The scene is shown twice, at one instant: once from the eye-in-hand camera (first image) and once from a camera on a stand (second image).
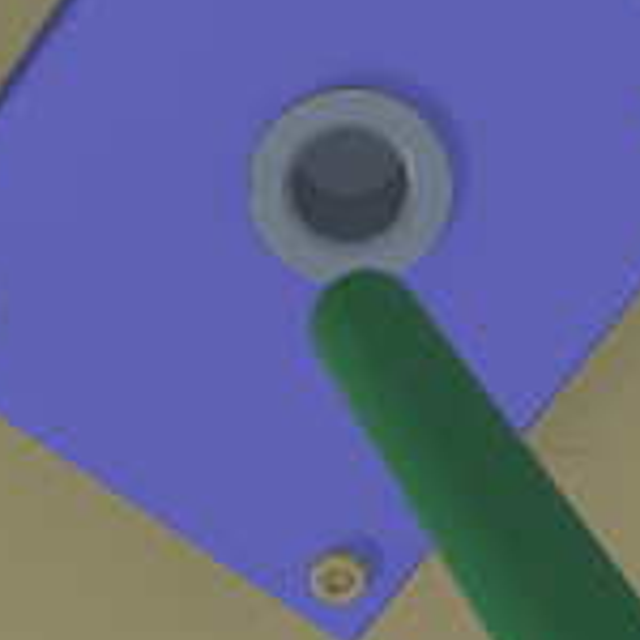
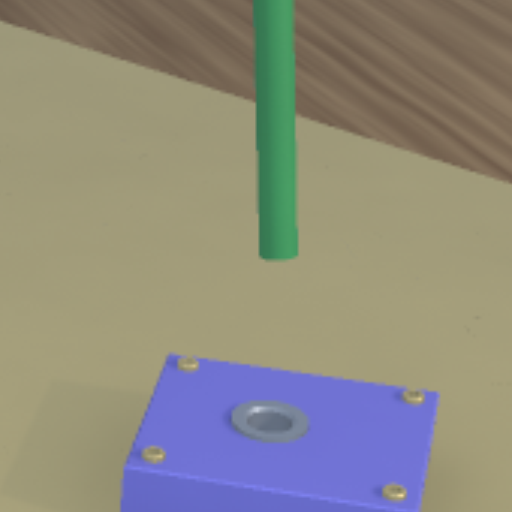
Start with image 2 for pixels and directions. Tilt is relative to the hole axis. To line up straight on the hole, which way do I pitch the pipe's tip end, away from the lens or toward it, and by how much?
Away from the lens, 8°

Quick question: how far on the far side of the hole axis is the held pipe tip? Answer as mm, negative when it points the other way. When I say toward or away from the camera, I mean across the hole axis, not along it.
-0.6

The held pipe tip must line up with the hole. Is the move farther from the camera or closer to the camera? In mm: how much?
0.6 mm farther

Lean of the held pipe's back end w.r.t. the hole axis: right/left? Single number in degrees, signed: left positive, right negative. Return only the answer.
7

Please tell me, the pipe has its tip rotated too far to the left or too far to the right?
Too far to the right.

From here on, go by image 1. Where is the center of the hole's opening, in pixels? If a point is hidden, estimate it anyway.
(350, 189)

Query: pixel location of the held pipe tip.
(365, 323)

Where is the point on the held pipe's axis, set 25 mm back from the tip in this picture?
(439, 433)

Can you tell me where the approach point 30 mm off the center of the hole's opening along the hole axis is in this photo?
(354, 303)

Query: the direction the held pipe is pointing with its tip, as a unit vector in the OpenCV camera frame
[-0.15, -0.39, 0.91]

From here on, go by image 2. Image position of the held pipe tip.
(278, 254)

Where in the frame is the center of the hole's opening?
(270, 419)

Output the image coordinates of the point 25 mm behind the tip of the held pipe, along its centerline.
(276, 141)

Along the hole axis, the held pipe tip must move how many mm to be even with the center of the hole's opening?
41.0 mm

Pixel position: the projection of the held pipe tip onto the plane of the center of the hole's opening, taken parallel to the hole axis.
(260, 419)

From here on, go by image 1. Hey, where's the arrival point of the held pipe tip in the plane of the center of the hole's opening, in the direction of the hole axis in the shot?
(357, 163)

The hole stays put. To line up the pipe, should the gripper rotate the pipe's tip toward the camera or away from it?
Rotate the tip 2° toward the camera.

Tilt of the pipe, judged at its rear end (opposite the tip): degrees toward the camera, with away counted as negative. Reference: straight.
2°
